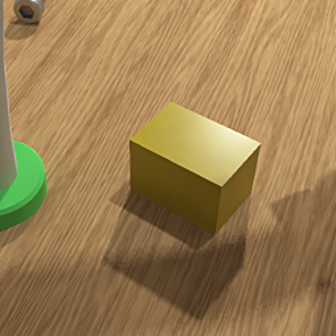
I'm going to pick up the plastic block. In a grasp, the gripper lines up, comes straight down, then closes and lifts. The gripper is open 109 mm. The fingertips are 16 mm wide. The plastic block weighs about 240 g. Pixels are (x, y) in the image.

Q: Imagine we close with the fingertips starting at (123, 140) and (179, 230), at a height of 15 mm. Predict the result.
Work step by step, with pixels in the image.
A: Way in: clear.
The fingers overlap it by 41 mm from their tips.
They meet a corner or a slope.
That's too steep for friction to hold.
Answer: It slips out as the fingers close.
